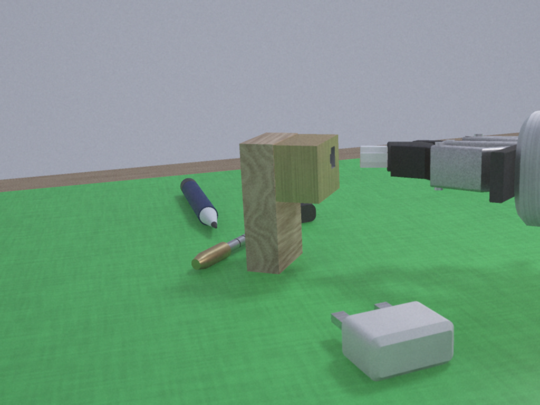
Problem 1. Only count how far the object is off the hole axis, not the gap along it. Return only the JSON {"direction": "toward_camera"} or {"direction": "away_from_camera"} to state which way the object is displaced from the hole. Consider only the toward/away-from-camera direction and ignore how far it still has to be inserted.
{"direction": "away_from_camera"}

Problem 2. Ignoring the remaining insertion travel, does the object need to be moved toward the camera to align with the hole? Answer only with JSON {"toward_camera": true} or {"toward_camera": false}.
{"toward_camera": true}

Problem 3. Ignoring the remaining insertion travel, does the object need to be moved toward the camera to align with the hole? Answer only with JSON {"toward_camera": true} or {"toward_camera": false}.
{"toward_camera": true}

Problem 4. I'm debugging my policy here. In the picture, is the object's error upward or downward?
Upward

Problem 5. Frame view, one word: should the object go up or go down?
down

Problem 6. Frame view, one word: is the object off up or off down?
up

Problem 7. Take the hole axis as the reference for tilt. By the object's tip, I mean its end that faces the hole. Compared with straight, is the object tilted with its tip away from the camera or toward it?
It's tilted with its tip toward the camera.
